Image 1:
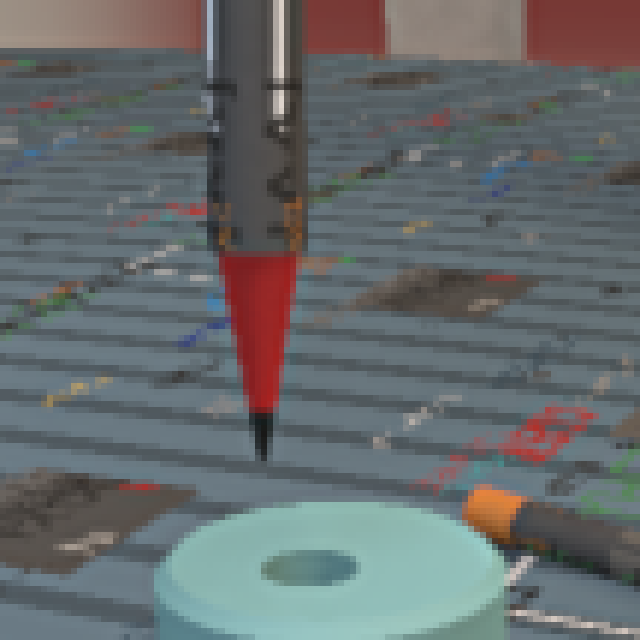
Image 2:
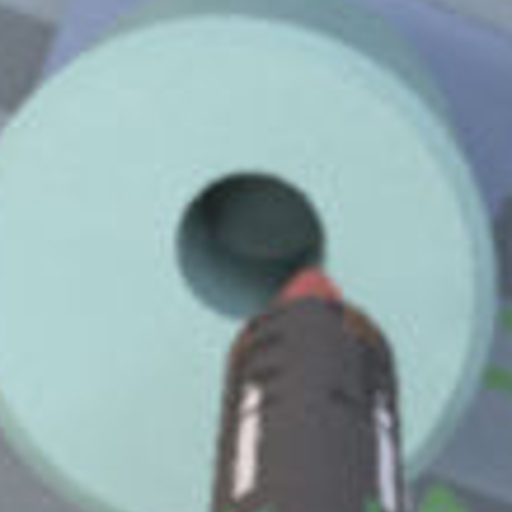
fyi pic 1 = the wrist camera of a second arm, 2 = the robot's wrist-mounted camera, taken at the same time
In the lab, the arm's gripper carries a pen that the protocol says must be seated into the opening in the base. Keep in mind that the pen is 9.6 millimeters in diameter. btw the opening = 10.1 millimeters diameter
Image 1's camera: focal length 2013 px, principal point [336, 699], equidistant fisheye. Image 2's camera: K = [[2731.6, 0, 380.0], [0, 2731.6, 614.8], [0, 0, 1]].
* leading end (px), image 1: [262, 459]
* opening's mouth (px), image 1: [309, 568]
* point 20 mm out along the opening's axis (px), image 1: [304, 375]
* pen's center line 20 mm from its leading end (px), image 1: [258, 255]
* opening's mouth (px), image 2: [251, 247]
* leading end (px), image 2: [313, 268]
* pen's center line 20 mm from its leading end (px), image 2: [311, 375]
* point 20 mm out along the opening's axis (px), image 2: [239, 297]
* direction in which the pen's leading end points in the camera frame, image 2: [-0.02, -0.41, 0.91]
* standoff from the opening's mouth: 11.5 mm
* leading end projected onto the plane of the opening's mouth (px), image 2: [315, 241]
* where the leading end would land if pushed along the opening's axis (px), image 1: [266, 569]

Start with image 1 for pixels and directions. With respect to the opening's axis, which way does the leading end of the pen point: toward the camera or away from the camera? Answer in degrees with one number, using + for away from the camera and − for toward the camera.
-8.1

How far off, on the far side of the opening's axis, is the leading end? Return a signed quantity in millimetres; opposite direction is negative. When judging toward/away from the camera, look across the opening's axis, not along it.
0.2

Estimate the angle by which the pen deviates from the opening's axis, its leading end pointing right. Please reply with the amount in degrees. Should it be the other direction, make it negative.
-0.9

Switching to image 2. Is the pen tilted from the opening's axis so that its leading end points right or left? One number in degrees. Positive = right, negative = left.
-0.2

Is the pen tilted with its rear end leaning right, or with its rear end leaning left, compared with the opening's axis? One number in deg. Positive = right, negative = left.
0.2
